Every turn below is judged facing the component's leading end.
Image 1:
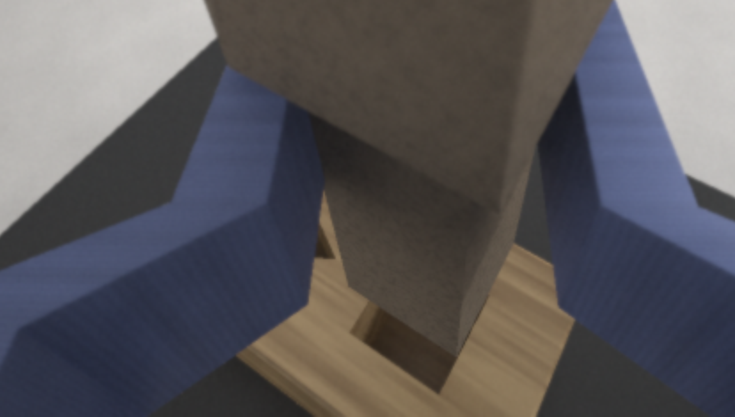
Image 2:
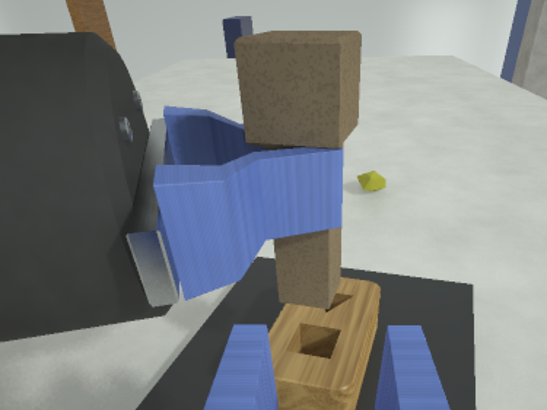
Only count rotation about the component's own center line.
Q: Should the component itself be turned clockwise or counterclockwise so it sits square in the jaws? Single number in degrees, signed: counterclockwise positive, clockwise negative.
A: -30.2
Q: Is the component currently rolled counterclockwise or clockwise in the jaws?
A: Counterclockwise
